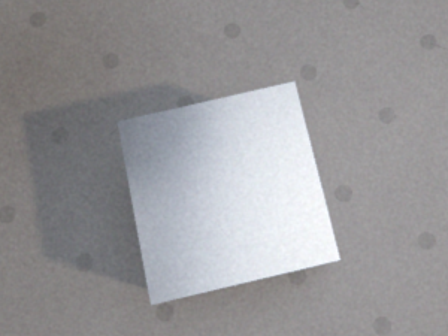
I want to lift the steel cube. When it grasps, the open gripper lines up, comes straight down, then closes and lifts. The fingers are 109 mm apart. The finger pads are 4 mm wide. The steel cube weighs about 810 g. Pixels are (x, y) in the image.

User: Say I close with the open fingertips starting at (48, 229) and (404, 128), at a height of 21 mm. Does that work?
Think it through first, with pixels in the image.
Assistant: Way in: clear.
The fingers overlap it by 26 mm from their tips.
Width at the pads: 46 mm
Once gripped, the pads press on it head-on.
Weight: about 810 g
Center of mass: (232, 200), 8 mm horizontally from the middle of where it's gripped
The pads can hold that.
Answer: Yes
